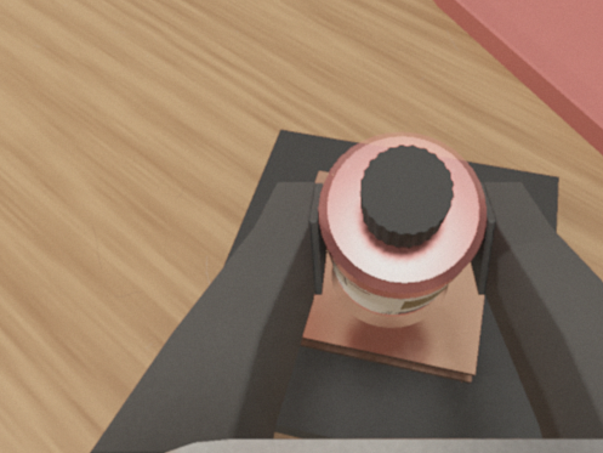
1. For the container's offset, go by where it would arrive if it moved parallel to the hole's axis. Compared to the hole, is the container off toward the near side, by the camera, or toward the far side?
Toward the near side, 13.6 mm.

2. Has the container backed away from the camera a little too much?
No

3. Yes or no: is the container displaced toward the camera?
Yes

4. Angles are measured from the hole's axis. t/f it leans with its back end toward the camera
true

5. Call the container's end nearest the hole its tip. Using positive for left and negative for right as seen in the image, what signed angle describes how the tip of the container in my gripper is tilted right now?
2°
